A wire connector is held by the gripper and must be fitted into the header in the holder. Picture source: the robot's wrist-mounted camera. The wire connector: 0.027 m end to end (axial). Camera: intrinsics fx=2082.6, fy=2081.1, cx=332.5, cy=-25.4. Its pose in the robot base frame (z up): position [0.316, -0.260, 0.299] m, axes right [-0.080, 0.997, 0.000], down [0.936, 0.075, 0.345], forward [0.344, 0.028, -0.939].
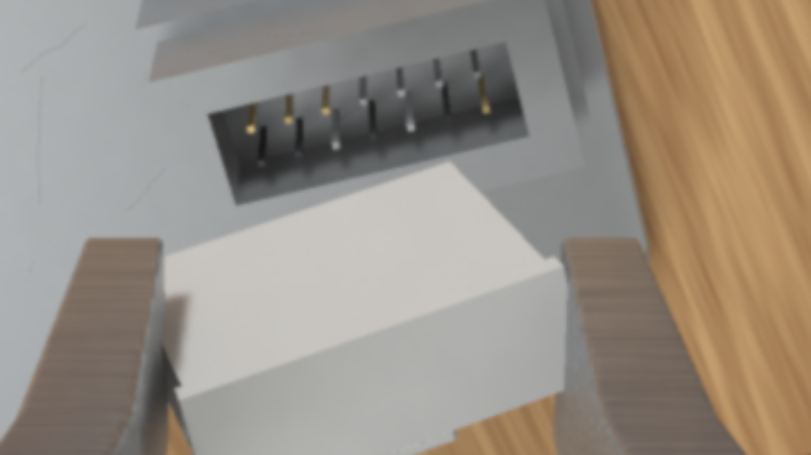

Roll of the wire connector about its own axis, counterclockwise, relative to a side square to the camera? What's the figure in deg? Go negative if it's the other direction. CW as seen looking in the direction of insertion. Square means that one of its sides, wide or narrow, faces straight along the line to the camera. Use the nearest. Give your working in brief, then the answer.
Across its leading end, its midline runs from (139, 319) to (459, 210)
Square to the camera, that would run from (160, 363) to (441, 166)
So it's rolled about 18° clockwise
Final answer: -18
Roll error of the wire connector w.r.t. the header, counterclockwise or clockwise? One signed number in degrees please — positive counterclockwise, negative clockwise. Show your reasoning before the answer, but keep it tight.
Across its leading end, its midline runs from (139, 319) to (459, 210)
Matched to the header, that would run from (141, 325) to (457, 204)
So it's rolled about 3° clockwise
Final answer: -3
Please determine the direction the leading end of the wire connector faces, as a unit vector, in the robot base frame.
[0.09, -0.28, -0.96]
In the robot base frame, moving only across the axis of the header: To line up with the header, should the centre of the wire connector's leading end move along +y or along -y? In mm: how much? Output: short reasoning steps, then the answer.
Move right ≈ 6.8 mm, along [-0.08, 1.00, 0.00]
Move to the far side ≈ -1.4 mm, along [1.00, 0.08, 0.00]
y: 6.8 × 1.0 + -1.4 × 0.08 = 6.7 mm
Final answer: 6.7 mm +y
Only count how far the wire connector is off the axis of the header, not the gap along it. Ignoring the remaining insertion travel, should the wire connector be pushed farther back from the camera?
No.
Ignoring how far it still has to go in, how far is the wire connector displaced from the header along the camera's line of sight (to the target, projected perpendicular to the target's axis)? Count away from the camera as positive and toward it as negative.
+1.4 mm
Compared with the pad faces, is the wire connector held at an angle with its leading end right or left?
left
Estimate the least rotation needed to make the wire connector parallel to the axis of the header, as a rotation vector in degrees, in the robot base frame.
[16, 5, 0]
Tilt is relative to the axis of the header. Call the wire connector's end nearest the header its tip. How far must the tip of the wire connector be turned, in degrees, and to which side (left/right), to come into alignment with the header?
17 degrees, right
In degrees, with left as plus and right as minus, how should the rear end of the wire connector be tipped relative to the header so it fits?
+17°
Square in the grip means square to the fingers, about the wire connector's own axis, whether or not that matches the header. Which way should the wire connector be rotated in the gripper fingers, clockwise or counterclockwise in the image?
Clockwise
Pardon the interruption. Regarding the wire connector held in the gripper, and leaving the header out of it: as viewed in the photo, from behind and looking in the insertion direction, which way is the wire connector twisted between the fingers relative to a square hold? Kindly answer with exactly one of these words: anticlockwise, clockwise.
anticlockwise
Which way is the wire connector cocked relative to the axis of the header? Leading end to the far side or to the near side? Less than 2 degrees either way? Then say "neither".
far side
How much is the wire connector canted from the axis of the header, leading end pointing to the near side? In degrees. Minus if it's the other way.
-4
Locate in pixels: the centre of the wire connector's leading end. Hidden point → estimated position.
(302, 264)
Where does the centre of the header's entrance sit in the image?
(368, 125)
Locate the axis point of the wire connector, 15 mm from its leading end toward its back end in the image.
(348, 331)
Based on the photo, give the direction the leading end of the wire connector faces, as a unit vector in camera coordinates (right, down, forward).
[-0.29, -0.27, 0.92]
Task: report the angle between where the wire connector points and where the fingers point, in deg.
17
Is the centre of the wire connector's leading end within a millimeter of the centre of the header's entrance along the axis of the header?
no
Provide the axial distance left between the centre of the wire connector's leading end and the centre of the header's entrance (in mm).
28.7
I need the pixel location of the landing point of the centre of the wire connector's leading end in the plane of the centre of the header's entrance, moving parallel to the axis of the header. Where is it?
(305, 137)
